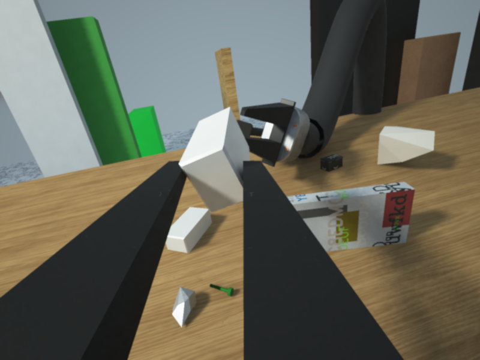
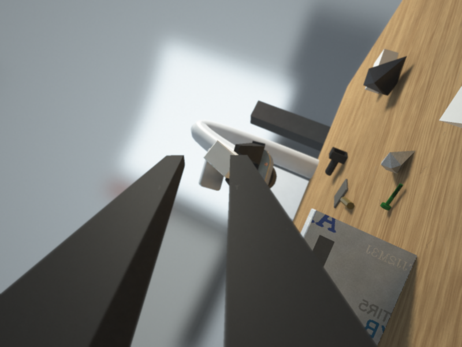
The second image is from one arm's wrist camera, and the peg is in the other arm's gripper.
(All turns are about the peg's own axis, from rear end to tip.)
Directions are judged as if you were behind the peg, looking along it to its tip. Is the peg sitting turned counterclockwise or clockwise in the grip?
counterclockwise
